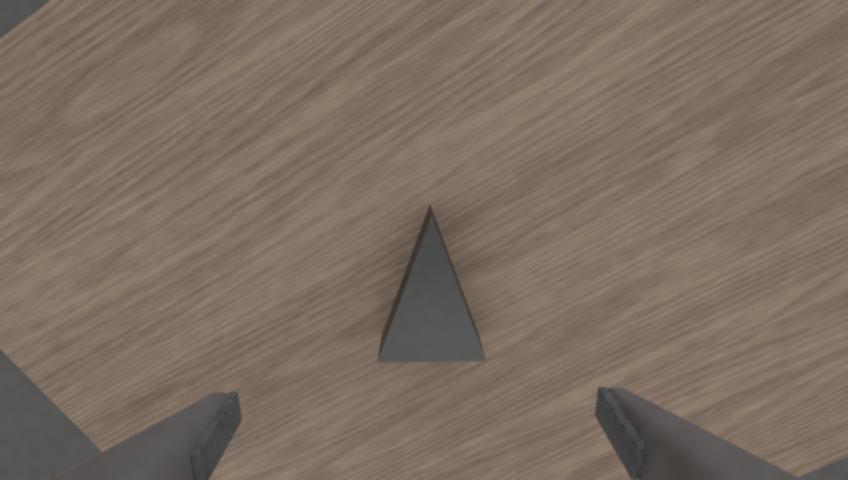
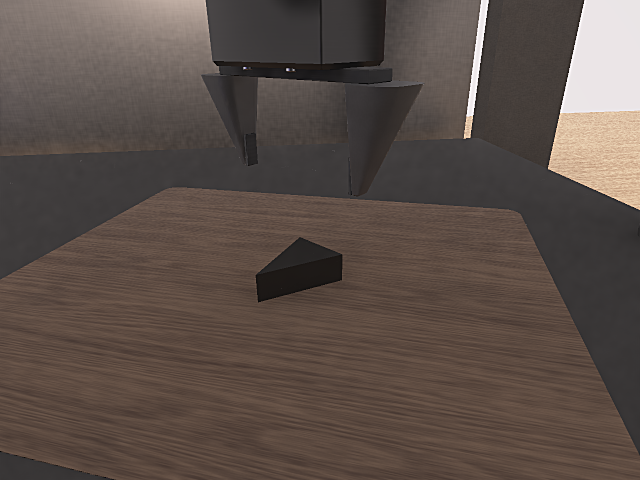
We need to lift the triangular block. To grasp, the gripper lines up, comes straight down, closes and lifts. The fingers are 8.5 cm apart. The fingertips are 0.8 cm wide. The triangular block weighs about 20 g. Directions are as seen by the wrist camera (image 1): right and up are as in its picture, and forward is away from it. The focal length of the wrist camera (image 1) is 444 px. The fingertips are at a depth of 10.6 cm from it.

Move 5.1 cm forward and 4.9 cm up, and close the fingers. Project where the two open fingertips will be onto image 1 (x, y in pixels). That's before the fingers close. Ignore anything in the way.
[301, 213] and [540, 211]

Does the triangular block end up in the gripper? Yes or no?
Yes

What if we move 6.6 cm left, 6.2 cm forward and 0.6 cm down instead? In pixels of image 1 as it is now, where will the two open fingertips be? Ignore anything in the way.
[133, 359] and [359, 356]

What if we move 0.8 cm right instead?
[273, 405] and [627, 400]

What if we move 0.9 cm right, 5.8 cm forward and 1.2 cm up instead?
[328, 314] and [558, 311]
